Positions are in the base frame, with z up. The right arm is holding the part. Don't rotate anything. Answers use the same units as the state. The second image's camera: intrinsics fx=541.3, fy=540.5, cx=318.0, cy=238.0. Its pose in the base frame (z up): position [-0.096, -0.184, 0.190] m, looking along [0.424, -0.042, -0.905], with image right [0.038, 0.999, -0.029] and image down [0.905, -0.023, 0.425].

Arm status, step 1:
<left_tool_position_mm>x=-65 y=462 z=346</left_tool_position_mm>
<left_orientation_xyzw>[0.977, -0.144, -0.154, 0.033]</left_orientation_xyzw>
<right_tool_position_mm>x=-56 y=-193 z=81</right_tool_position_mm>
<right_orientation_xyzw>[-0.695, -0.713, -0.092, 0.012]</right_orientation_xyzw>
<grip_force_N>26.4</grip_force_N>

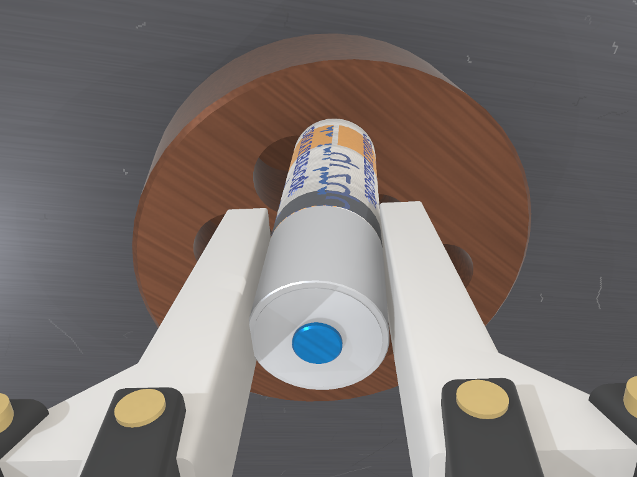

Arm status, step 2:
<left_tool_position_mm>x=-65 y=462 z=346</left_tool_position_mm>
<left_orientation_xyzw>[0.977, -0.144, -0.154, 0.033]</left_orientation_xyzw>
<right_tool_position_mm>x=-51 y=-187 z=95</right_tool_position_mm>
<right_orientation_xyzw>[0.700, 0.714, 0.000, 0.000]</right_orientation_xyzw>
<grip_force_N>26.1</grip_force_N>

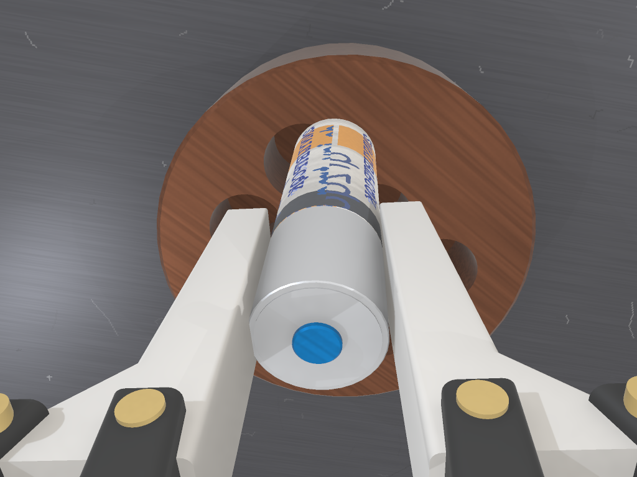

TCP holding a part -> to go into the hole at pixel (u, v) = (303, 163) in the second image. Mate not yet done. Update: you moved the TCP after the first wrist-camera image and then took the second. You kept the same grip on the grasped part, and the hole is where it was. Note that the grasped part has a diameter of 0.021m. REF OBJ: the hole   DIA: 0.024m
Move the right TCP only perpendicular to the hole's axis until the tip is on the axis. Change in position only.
x=8 y=-9 z=0
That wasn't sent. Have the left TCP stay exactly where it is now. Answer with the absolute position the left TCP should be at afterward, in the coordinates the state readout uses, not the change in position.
x=-65 y=462 z=346
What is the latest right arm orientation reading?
[0.700, 0.714, 0.000, 0.000]
